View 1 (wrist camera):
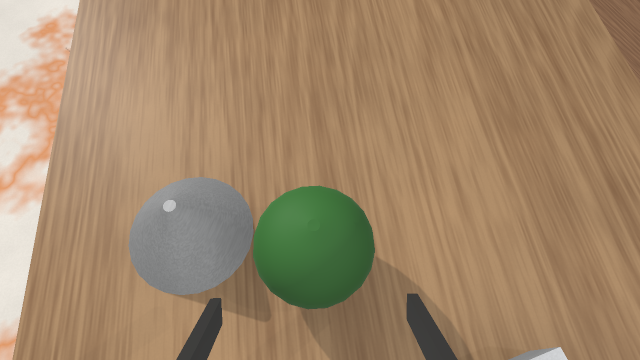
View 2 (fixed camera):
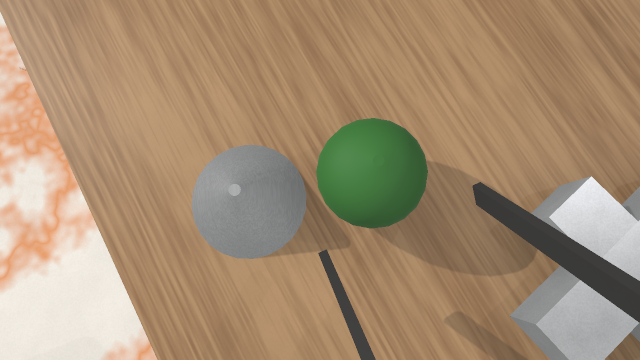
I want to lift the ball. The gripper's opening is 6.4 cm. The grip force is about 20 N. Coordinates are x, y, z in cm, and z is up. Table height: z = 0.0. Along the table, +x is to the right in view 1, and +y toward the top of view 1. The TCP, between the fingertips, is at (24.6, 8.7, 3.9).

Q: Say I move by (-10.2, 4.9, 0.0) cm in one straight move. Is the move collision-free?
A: No

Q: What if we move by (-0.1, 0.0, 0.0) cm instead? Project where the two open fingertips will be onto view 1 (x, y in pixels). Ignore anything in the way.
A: (218, 309) and (402, 305)

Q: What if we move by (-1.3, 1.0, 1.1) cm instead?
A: (178, 274) and (370, 270)
